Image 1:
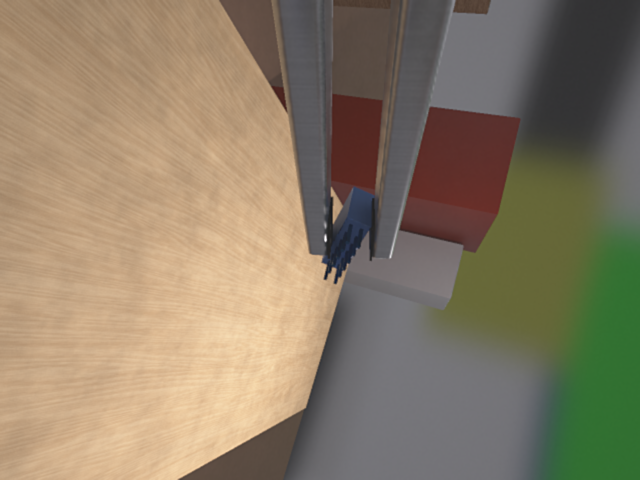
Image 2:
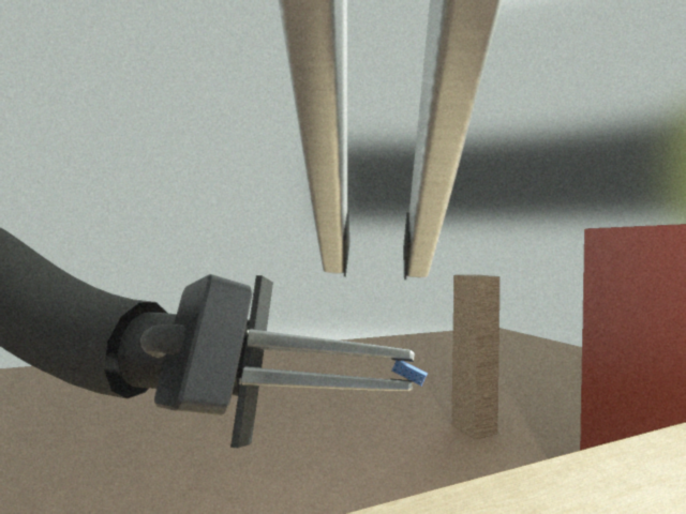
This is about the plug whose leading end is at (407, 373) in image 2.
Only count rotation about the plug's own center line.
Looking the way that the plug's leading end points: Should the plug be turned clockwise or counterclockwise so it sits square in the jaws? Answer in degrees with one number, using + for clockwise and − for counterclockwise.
+22
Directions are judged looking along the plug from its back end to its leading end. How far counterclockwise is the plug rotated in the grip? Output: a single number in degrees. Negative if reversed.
+22
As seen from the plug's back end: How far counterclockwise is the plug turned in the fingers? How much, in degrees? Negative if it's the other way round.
+22
